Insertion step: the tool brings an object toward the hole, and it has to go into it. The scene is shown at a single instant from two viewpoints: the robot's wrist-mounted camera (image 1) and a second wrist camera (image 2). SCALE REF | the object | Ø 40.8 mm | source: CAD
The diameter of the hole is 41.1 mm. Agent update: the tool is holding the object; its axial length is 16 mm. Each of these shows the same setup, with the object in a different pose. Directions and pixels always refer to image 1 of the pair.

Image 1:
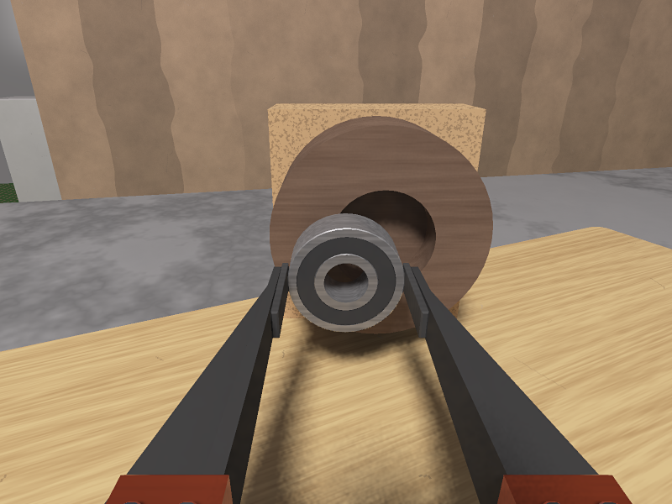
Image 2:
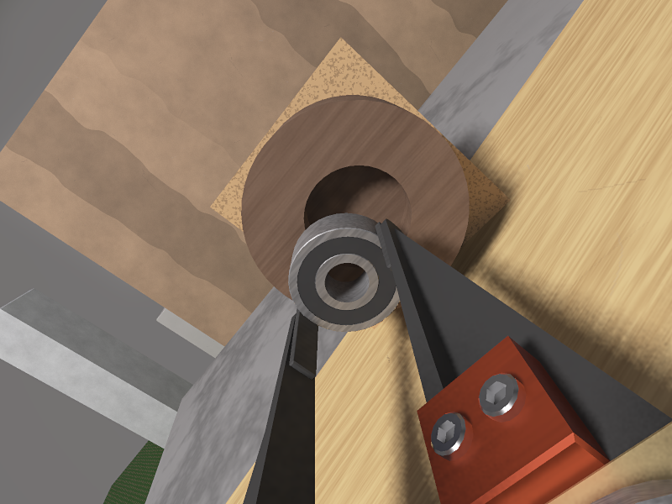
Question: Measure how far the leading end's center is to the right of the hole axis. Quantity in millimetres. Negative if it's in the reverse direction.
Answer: -16.2
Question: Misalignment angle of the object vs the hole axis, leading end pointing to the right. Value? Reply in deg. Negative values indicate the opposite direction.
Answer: 0
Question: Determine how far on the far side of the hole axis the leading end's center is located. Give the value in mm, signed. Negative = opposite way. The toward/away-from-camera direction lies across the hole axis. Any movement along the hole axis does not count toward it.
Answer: 3.5
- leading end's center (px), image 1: (344, 264)
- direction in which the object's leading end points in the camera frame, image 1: [0.00, -0.39, 0.92]
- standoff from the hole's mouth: 6.5 mm

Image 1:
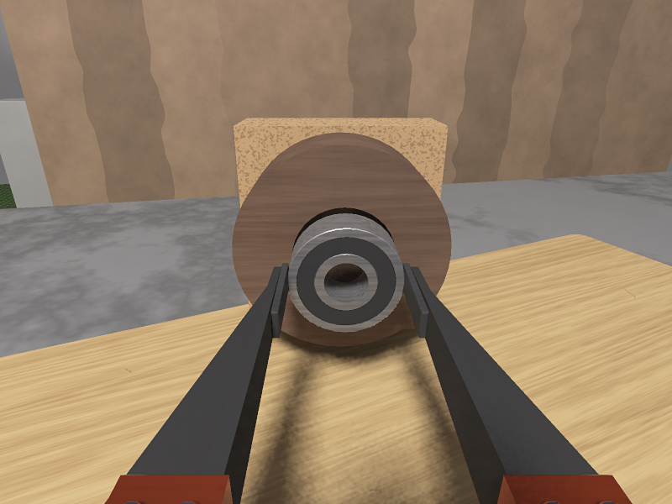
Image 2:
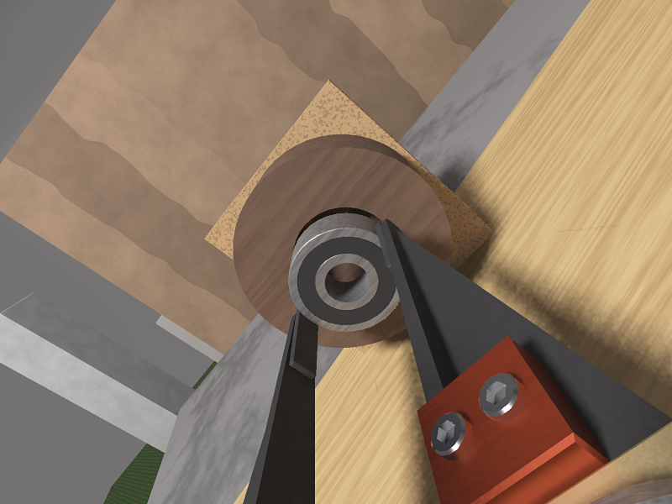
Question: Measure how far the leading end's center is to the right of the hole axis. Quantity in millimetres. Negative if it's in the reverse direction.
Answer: 0.0
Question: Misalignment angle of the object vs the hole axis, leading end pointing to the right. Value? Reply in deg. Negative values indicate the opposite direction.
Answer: 0
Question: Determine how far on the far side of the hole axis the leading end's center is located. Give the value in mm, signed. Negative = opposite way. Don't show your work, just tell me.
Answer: -0.1
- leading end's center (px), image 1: (344, 264)
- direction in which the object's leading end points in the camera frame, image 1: [0.00, -0.39, 0.92]
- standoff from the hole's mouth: 6.8 mm
